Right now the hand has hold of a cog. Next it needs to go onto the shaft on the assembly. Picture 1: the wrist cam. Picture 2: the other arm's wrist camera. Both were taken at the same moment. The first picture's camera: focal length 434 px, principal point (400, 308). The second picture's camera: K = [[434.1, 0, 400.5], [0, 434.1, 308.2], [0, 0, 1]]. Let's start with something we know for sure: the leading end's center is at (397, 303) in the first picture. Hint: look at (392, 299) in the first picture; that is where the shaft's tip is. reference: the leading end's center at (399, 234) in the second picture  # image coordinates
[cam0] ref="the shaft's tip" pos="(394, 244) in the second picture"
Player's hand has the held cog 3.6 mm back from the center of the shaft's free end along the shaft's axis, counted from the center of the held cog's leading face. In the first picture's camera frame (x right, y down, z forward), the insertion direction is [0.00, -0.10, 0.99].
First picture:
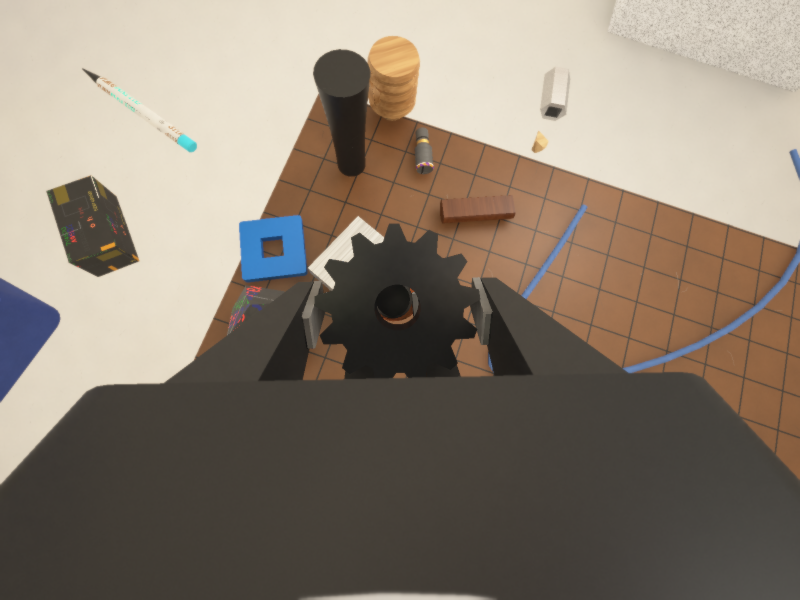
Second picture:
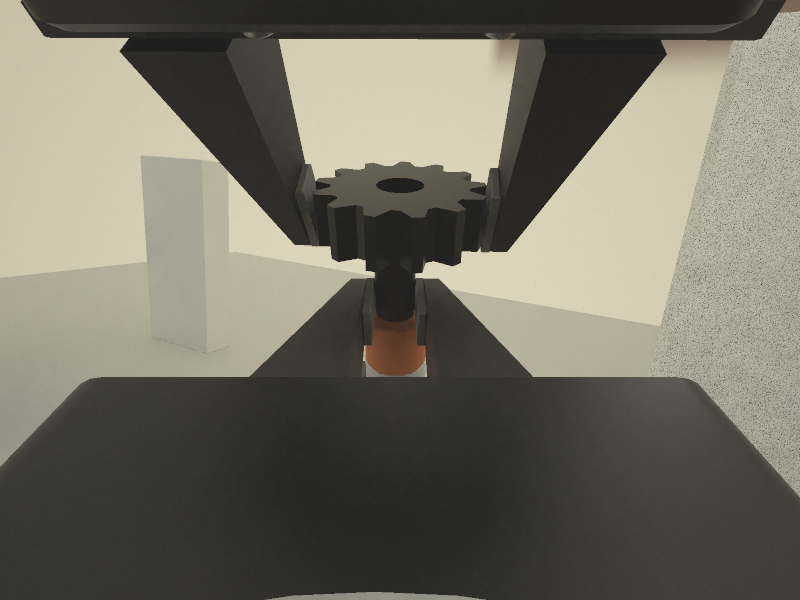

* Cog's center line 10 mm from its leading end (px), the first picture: (397, 306)
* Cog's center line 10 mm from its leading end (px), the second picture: (400, 199)
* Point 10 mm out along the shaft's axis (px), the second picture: (394, 210)
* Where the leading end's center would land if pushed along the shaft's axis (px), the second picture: (399, 246)
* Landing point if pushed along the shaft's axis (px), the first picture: (397, 302)
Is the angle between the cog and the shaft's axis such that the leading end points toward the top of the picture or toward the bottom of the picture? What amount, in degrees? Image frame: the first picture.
Down, 1°
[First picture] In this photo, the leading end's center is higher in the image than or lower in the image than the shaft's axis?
Lower
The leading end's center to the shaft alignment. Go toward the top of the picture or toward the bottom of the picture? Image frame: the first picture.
Up
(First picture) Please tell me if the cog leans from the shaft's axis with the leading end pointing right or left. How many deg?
Left, 1°
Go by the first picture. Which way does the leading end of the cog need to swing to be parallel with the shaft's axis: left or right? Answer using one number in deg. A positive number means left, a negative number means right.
-1
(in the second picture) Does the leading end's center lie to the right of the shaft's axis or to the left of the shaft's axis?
Right
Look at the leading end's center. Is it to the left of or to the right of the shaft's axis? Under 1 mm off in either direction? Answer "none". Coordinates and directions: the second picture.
Right
